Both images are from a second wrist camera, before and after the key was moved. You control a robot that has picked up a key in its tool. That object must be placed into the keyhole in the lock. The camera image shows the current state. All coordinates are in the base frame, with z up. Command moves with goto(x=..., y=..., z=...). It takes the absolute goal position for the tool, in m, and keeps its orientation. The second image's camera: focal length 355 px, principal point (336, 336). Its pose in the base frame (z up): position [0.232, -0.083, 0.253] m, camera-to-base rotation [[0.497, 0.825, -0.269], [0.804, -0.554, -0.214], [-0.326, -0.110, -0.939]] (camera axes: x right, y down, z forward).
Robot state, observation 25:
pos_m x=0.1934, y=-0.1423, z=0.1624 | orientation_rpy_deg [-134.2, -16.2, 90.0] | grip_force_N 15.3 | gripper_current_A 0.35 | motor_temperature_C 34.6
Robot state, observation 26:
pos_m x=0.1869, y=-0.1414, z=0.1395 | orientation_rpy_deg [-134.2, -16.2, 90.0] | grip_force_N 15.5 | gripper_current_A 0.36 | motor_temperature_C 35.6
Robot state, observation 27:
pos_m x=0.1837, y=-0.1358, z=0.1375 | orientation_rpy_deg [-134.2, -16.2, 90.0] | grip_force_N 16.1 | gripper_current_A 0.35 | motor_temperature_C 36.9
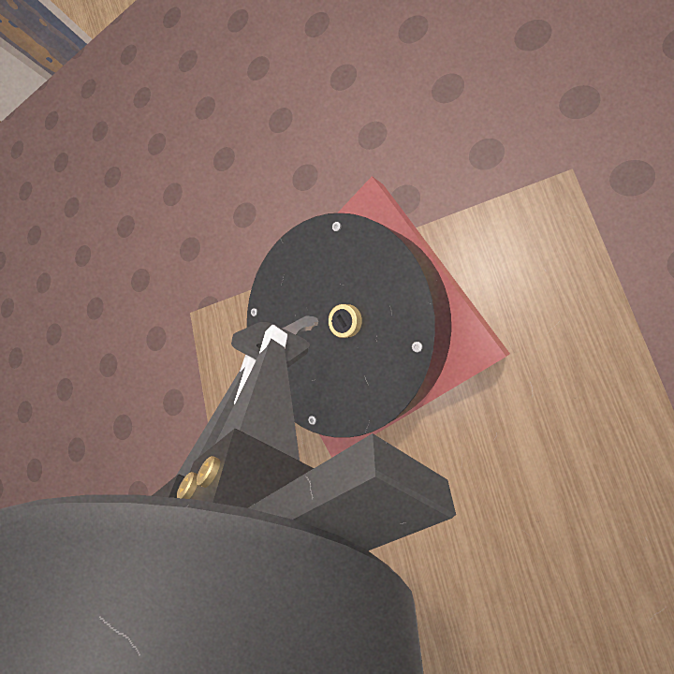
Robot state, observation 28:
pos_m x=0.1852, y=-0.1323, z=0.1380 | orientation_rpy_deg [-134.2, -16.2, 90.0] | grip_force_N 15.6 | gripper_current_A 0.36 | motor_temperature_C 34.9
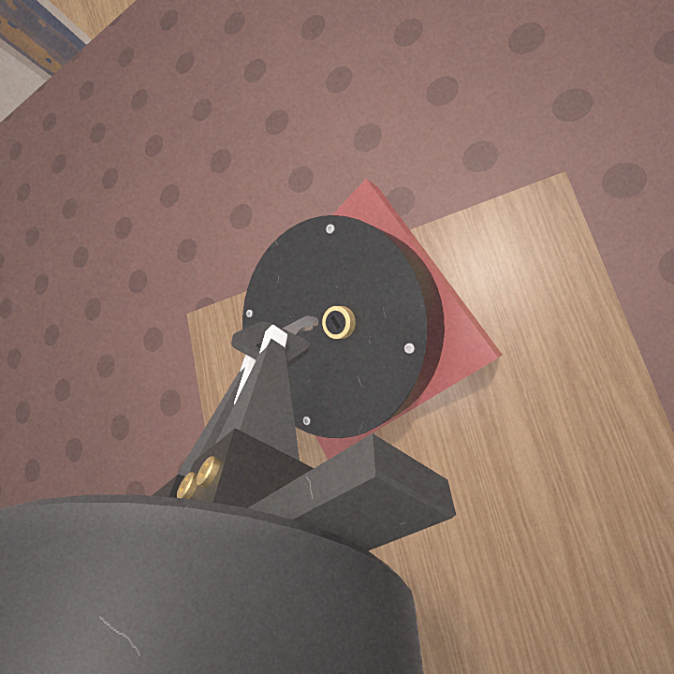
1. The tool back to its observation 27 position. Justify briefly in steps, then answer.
Now at x=0.1852, y=-0.1323, z=0.1380
Move by x=-0.0015, y=-0.0035, z=-0.0005
x: 0.1852 - 0.0015 = 0.1837
y: -0.1323 - 0.0035 = -0.1358
z: 0.1380 - 0.0005 = 0.1375
Answer: goto(x=0.1837, y=-0.1358, z=0.1375)
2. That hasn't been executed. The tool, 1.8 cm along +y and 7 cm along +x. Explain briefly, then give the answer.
Now at x=0.1852, y=-0.1323, z=0.1380
Move by x=0.0700, y=0.0180, z=0.0000
x: 0.1852 + 0.0700 = 0.2552
y: -0.1323 + 0.0180 = -0.1143
z: 0.1380 + 0.0000 = 0.1380
Answer: goto(x=0.2552, y=-0.1143, z=0.1380)
